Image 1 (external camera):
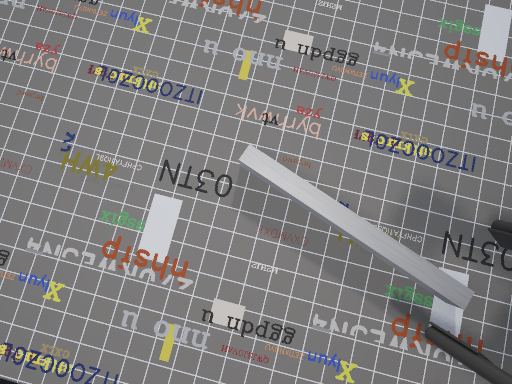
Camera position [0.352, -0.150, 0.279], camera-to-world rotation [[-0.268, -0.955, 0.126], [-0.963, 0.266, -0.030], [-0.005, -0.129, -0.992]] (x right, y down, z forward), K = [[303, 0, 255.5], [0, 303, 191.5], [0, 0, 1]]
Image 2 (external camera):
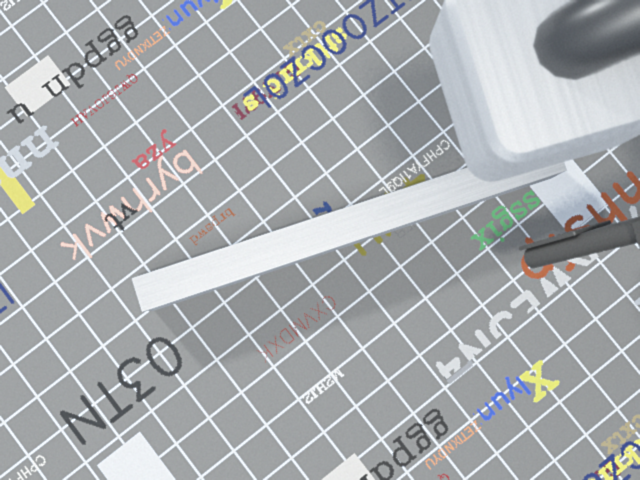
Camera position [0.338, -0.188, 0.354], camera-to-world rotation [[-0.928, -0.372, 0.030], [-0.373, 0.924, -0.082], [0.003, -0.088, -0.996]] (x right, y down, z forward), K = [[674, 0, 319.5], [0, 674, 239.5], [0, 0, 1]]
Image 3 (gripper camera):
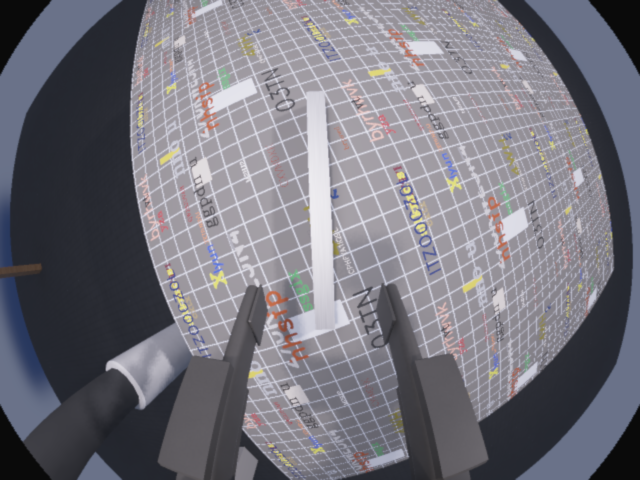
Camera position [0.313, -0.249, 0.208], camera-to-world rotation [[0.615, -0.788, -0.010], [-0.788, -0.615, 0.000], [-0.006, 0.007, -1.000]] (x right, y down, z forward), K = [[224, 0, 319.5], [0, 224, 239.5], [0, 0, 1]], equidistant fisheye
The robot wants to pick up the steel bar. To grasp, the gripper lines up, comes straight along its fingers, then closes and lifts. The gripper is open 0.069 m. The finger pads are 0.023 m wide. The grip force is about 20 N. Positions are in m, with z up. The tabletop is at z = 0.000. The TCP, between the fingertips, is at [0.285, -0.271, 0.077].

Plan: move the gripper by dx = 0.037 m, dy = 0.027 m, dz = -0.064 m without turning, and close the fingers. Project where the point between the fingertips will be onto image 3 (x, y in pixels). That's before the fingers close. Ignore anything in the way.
[323, 227]

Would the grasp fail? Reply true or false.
false
